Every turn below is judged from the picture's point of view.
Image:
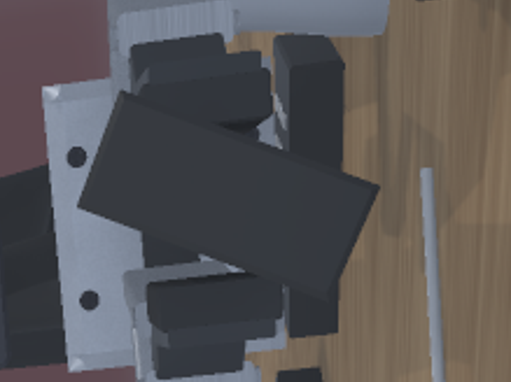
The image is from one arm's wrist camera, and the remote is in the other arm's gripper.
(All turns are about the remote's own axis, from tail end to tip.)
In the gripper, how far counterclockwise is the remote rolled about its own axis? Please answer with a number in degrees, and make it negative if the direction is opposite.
-27
